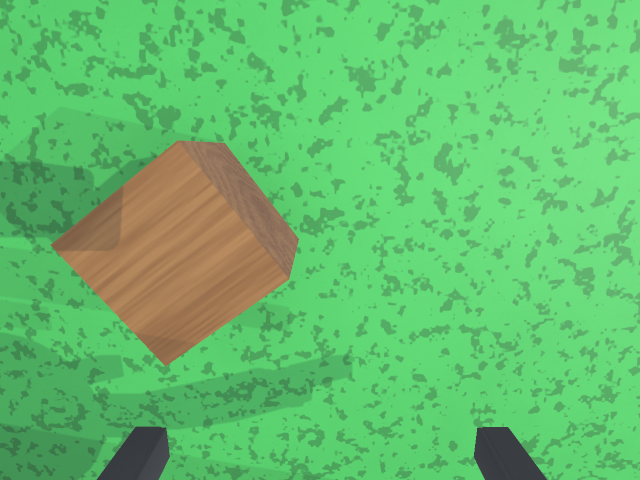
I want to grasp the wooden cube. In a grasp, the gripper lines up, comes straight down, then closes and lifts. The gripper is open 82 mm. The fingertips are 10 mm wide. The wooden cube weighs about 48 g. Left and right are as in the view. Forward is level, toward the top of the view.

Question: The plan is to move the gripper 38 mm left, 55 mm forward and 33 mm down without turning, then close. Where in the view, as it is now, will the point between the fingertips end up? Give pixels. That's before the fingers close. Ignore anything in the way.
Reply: (204, 215)

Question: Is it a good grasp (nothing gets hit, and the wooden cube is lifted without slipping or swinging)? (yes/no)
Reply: yes

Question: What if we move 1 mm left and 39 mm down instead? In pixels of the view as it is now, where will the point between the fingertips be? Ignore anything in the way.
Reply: (318, 359)

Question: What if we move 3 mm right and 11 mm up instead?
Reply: (332, 476)

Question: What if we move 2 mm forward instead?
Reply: (321, 436)

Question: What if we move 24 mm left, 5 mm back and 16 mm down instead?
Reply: (245, 416)
